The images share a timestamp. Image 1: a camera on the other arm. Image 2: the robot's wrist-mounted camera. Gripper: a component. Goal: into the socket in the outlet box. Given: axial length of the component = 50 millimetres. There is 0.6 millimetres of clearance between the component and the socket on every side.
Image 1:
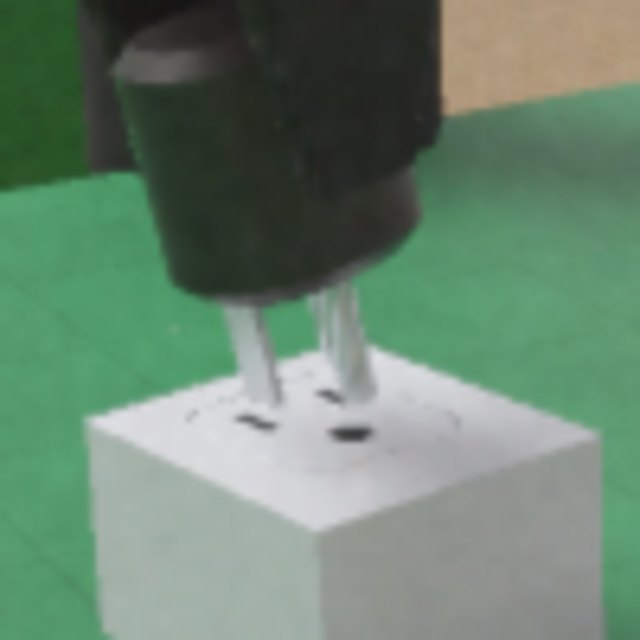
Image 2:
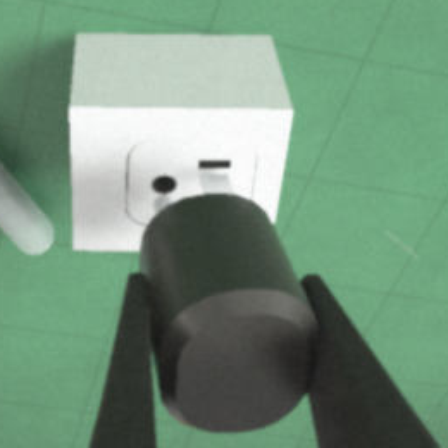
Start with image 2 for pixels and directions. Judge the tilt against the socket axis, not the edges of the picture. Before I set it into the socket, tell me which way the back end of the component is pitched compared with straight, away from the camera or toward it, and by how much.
Toward the camera by 8°
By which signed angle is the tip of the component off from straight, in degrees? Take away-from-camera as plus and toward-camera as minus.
+8°
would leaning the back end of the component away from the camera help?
yes
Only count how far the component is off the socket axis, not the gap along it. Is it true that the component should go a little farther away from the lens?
No
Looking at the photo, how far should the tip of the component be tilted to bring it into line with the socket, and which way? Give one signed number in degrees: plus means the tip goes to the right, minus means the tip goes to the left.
7°
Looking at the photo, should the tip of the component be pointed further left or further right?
It should be pointed further right.
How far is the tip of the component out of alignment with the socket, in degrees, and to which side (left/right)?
7 degrees, left
